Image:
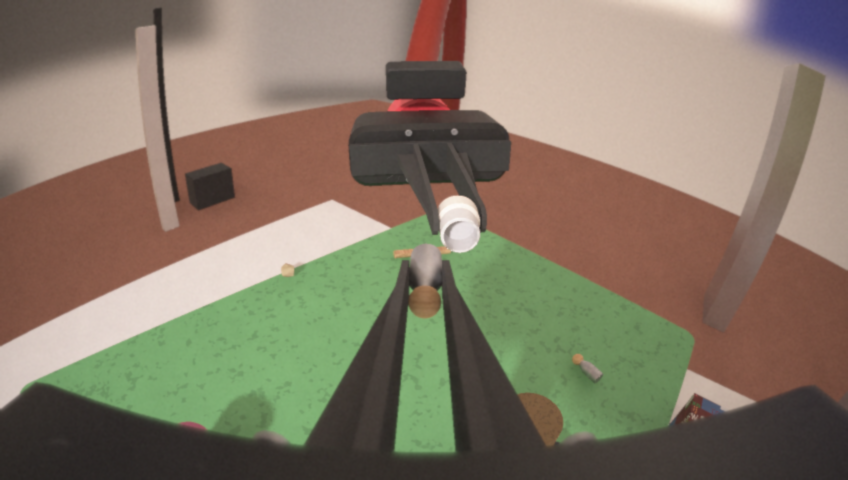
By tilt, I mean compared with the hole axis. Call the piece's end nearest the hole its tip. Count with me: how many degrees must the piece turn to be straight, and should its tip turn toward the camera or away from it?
2 degrees, toward the camera.
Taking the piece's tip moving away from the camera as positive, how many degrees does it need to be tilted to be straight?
-2°
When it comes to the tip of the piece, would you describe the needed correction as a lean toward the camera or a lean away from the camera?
Toward
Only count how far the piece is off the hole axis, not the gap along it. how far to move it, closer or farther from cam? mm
farther, 1.9 mm
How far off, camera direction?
1.9 mm too close to the camera.
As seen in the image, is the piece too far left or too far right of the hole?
Too far left
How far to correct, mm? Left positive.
-15.8 mm
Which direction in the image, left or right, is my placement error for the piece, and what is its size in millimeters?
Left, 15.8 mm
